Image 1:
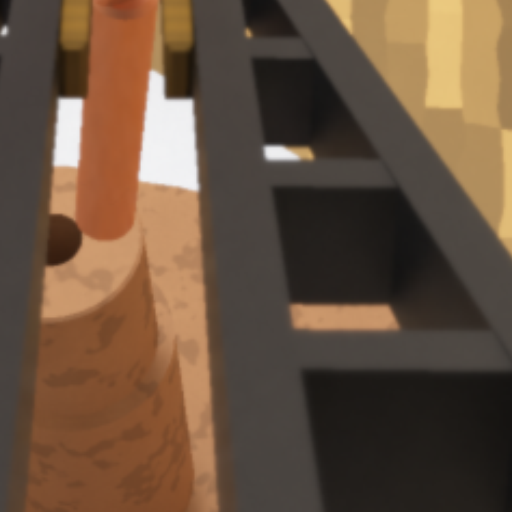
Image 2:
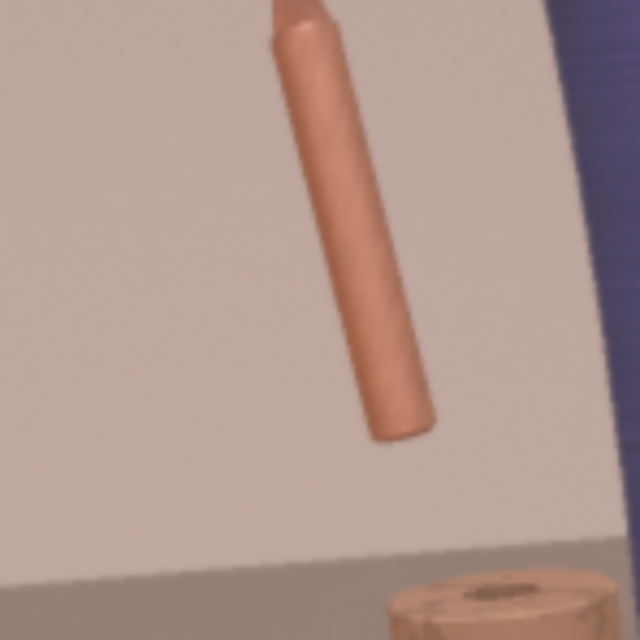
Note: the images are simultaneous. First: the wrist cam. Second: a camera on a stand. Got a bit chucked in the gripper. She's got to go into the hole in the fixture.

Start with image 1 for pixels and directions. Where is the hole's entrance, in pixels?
(51, 239)
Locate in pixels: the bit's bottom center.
(104, 218)
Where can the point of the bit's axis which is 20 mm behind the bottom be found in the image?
(114, 107)
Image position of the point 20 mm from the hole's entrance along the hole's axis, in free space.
(29, 137)
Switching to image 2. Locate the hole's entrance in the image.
(501, 592)
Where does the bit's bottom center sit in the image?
(405, 436)
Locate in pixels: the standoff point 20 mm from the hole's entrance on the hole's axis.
(480, 373)
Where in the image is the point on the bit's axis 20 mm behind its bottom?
(351, 224)
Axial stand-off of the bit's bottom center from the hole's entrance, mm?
14.2 mm
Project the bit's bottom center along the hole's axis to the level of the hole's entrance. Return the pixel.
(420, 586)
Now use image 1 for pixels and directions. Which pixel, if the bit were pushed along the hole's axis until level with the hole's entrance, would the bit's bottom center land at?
(117, 289)
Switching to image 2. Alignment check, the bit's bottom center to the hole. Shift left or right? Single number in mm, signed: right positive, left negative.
7.4
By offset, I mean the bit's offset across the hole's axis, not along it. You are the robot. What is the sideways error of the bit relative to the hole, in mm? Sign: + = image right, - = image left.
-7.4 mm
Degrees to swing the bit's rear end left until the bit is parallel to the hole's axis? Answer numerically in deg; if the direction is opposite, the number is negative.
-8
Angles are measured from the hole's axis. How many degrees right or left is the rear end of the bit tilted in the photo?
8° left.
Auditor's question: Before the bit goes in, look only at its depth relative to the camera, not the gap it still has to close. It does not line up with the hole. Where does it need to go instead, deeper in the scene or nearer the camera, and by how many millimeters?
Nearer the camera, 6.9 mm
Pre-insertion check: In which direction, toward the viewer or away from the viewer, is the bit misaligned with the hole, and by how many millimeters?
Away from the viewer, 6.9 mm
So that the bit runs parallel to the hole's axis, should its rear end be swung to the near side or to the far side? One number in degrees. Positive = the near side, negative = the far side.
0
